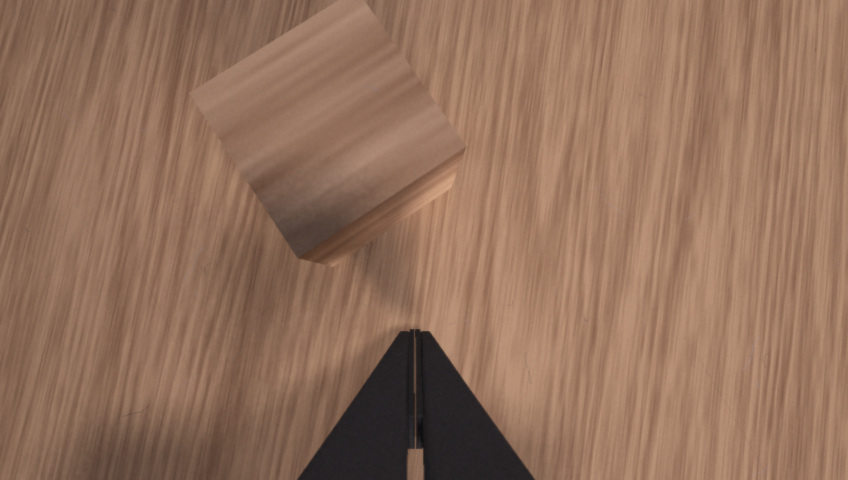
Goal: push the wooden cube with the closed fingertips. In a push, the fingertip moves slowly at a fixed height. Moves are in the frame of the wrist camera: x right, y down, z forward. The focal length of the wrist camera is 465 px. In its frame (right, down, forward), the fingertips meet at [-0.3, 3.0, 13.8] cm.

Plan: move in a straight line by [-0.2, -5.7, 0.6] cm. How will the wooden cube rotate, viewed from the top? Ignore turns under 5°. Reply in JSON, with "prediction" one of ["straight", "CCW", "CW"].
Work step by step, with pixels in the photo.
The push goes from [414, 342] to [407, 154].
In the photo, it goes mostly up.
The center of mass is at [343, 148]. Projected to the push's height, it's at [350, 162].
The push's line passes right of the center of mass.
Pushing up, right of the center of mass, turns it counterclockwise.
Answer: {"prediction": "CCW"}
